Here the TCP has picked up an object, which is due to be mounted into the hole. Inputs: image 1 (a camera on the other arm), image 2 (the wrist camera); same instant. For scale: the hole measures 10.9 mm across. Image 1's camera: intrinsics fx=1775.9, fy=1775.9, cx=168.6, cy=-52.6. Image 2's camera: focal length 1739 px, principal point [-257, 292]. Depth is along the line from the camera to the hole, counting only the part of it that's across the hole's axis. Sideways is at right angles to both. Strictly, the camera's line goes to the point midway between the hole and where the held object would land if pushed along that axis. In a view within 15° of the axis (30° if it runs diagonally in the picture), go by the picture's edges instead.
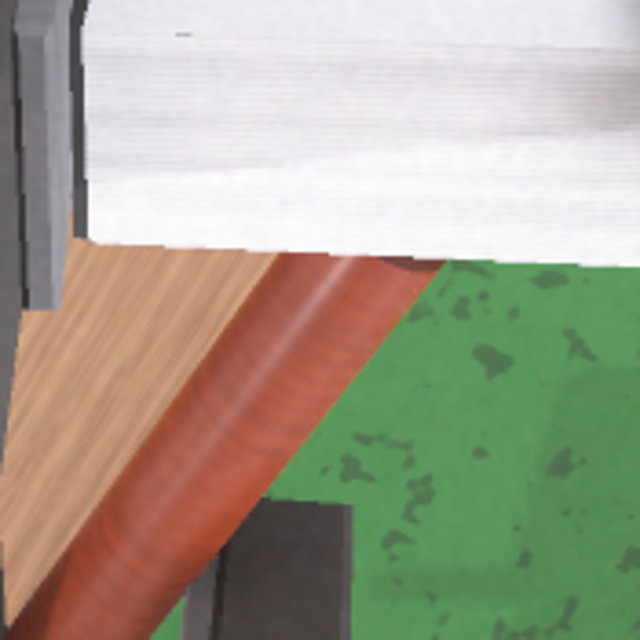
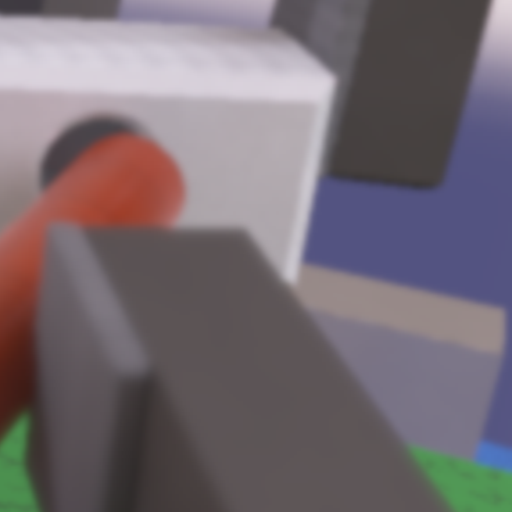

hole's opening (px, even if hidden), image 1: [357, 187]
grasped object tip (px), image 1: [388, 220]
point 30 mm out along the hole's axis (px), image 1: [342, 482]
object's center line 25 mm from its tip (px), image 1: [232, 427]
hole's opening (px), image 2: [97, 175]
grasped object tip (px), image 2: [129, 189]
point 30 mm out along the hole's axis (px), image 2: [171, 306]
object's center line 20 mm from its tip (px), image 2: [63, 262]
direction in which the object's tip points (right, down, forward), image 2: [0.46, -0.36, 0.81]
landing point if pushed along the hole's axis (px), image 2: [122, 178]
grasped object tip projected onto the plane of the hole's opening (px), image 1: [390, 188]
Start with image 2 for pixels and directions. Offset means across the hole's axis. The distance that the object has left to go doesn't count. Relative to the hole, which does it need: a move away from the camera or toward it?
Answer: toward
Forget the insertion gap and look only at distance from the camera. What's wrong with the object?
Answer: Too far from the camera.
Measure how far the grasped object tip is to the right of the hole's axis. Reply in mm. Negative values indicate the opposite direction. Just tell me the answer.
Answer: 1.9
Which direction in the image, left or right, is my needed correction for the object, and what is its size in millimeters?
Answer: Left, 1.9 mm
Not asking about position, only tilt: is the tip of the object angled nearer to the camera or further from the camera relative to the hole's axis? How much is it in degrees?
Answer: 16.3° further
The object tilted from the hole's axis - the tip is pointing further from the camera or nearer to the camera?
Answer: further
